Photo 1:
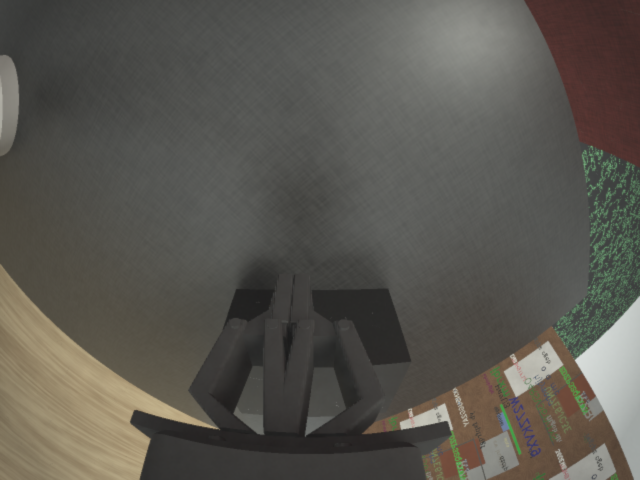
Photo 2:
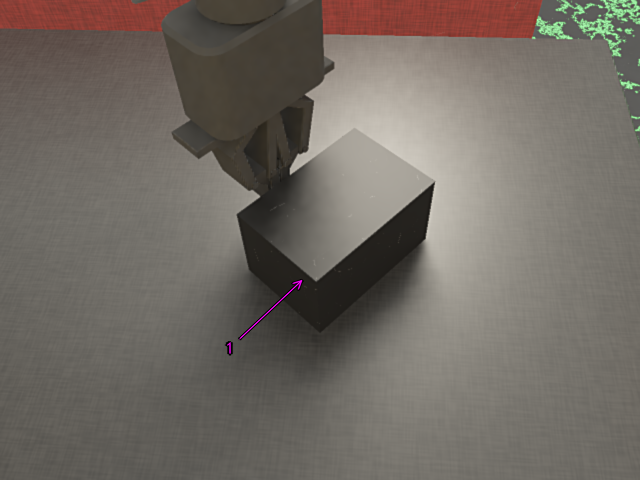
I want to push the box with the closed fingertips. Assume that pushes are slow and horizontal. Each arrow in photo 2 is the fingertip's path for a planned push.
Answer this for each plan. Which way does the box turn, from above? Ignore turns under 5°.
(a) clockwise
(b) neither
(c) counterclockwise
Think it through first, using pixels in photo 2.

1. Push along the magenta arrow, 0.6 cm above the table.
Center of mass: (337, 227)
Path: (239, 338) to (301, 280)
Looking along the push, its line passes 0.1 cm left of the center of mass.
That leaves almost no lever to turn it.
Answer: b
